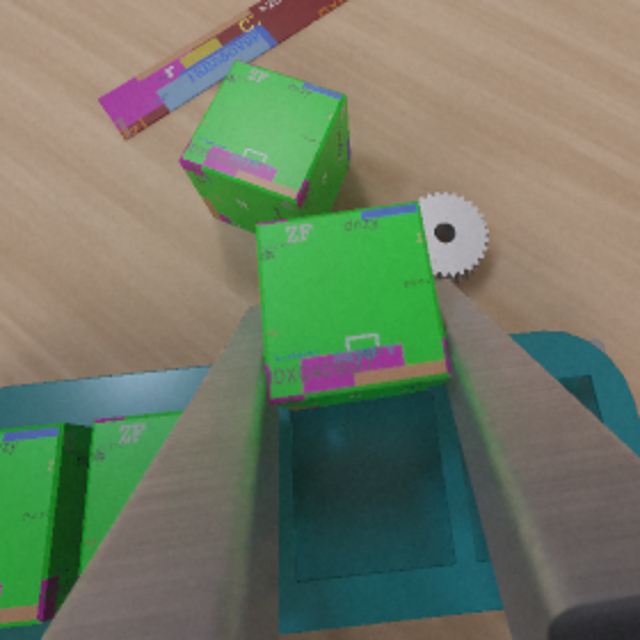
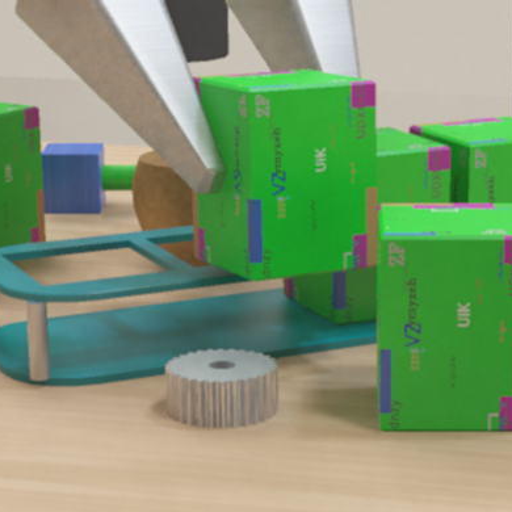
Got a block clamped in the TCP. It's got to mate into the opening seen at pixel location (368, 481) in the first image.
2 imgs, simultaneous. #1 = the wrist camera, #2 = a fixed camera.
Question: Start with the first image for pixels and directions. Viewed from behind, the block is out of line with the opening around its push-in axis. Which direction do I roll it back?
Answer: Clockwise
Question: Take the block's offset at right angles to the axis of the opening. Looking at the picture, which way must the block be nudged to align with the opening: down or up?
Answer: Down
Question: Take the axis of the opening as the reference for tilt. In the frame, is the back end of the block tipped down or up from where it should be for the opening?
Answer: down
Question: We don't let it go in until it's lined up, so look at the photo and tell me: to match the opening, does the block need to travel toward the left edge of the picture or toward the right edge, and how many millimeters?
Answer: Toward the right edge, 3.0 mm
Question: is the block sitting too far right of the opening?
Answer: no
